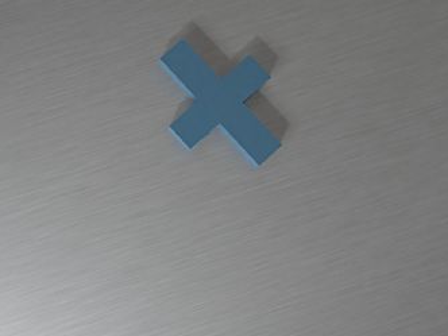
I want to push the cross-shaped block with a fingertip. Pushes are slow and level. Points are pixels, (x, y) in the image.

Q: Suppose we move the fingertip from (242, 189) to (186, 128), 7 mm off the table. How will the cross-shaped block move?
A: It slides, and turns clockwise by about 30° (seen from above).
